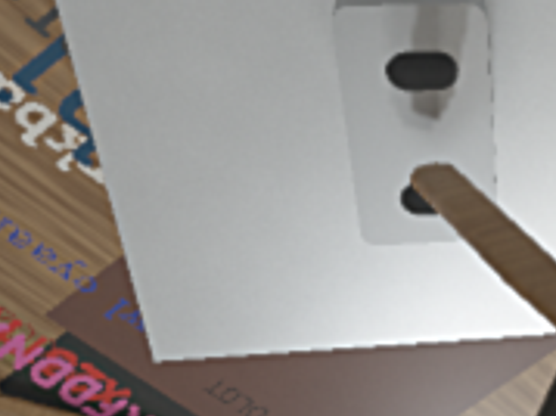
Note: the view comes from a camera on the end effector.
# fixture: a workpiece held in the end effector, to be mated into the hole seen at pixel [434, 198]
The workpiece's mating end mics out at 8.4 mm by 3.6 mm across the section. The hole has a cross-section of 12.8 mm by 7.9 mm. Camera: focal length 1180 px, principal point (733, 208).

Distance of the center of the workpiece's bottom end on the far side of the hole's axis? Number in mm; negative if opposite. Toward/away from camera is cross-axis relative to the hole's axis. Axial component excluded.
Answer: -10.1

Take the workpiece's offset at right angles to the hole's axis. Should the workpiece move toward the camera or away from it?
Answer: away

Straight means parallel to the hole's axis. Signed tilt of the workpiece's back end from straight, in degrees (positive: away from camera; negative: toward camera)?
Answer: -17°

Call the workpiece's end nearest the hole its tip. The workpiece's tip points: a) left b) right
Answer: a

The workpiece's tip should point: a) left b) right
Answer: b

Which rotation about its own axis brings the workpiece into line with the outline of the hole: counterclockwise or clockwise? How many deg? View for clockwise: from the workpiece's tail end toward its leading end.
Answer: 3 degrees clockwise

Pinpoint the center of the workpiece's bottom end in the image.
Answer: (427, 169)

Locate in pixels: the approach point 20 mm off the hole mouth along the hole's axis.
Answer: (432, 259)

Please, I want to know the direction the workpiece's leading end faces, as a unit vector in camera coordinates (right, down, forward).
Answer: [-0.48, -0.28, 0.83]

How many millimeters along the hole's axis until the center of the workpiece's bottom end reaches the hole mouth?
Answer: 6.1 mm

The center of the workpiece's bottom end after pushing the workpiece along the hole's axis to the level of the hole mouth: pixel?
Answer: (427, 152)

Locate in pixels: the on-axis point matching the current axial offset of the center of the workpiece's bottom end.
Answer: (433, 215)
